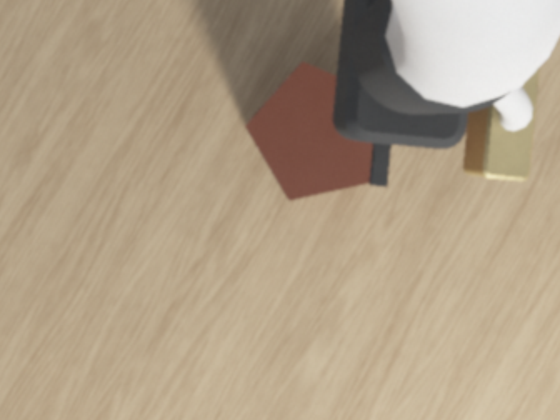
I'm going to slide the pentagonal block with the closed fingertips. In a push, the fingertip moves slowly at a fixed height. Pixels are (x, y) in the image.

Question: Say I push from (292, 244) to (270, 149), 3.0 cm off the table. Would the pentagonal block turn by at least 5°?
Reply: Yes.

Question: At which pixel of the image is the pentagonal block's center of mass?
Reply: (315, 132)
